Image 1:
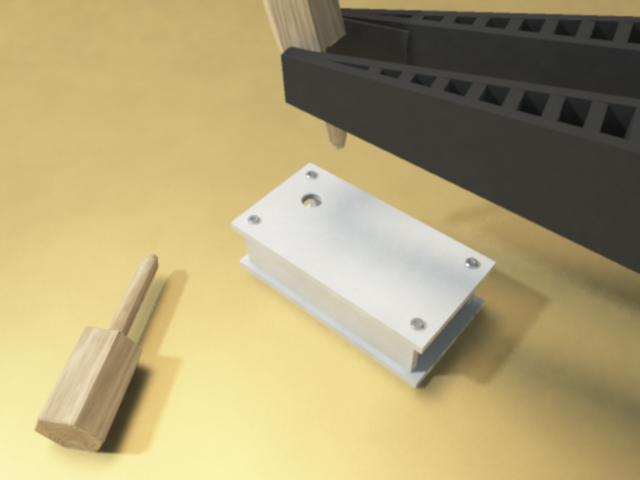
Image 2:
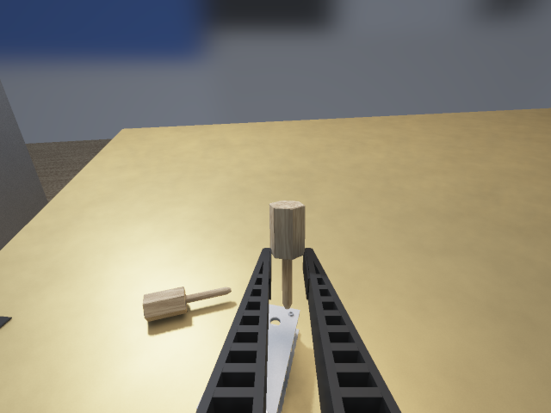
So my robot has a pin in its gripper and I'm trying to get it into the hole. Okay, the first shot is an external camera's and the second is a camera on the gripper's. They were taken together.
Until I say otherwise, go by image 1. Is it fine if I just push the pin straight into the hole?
Not yet. Swing the pin's tail end 12.0° to the right and 5.8° nearer to the camera, pivoting on its tip. Move the pin 10.1 mm to the left and 3.2 mm nearer to the camera. Then guide it straight in.
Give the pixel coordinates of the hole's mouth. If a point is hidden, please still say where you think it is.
(312, 199)
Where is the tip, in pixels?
(339, 146)
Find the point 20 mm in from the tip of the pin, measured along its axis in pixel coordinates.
(325, 92)
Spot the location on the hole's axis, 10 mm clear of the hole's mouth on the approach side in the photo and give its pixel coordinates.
(310, 178)
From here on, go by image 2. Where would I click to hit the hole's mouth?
(275, 321)
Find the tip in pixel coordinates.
(287, 307)
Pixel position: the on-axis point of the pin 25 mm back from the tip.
(287, 271)
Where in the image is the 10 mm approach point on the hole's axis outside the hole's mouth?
(275, 310)
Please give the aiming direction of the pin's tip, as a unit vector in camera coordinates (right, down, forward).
[0.01, 0.97, 0.23]
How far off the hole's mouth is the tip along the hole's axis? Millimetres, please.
20.2 mm
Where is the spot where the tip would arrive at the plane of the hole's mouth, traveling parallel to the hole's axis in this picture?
(286, 330)
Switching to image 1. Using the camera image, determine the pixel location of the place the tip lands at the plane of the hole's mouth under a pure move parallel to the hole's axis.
(340, 192)
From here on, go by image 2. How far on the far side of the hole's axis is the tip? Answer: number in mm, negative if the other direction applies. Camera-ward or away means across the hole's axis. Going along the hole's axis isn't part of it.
-7.2
